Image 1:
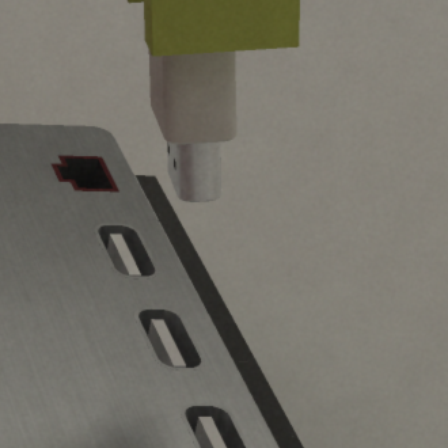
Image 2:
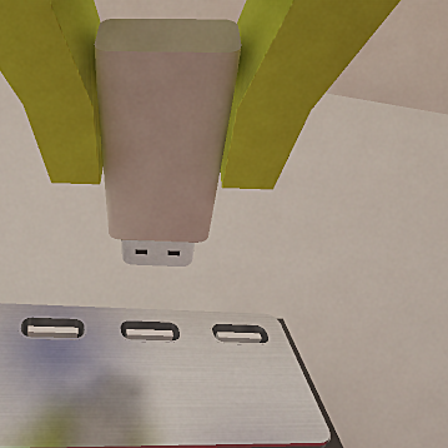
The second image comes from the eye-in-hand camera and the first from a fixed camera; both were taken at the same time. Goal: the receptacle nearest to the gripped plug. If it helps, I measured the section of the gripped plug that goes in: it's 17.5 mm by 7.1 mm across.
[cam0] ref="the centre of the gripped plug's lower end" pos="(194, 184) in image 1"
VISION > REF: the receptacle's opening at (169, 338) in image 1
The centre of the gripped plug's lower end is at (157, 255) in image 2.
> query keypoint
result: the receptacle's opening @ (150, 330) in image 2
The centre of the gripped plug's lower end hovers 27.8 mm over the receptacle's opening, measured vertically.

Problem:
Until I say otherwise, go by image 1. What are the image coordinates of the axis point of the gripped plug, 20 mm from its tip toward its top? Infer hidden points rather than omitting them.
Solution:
(191, 67)

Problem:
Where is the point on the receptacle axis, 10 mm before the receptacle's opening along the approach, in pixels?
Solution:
(179, 287)

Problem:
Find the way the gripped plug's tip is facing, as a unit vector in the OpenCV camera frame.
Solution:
[0.07, 0.95, 0.29]

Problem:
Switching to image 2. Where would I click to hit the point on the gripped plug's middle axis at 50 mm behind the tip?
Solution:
(167, 37)

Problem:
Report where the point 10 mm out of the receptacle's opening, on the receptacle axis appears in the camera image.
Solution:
(157, 306)

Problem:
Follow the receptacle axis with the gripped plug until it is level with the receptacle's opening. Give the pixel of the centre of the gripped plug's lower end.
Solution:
(138, 329)

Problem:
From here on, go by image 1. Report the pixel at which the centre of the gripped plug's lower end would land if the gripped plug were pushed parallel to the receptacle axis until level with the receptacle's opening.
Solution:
(164, 326)

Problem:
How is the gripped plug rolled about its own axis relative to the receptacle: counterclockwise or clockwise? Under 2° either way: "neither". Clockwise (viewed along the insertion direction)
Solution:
clockwise

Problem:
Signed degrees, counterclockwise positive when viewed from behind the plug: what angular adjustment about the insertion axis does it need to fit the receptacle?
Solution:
+9

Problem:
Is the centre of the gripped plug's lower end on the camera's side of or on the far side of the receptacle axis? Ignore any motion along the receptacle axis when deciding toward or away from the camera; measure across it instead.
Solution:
far side

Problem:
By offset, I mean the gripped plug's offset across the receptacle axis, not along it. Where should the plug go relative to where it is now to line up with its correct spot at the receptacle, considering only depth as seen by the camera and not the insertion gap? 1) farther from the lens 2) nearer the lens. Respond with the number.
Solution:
2

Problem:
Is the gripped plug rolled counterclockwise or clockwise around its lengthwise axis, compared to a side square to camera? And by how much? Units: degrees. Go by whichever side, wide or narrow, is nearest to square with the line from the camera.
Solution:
counterclockwise, 8°

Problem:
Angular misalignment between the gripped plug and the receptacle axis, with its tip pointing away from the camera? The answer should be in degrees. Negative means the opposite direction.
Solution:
-7

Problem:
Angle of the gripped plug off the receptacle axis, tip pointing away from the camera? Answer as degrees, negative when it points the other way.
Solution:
-7

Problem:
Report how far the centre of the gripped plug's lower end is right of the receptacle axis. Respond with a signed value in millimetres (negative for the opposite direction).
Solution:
-1

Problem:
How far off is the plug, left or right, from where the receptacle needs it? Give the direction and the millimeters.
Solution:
1 mm left

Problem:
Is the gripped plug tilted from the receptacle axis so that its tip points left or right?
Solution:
right

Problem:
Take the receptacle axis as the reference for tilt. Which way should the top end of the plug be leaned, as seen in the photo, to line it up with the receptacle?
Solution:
Right

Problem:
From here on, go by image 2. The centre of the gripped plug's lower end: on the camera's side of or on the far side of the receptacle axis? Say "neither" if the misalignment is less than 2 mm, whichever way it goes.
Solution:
neither

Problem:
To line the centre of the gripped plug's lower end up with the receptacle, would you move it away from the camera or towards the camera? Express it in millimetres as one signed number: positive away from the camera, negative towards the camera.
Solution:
1

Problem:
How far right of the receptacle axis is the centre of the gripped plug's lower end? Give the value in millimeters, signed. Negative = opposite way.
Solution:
-3
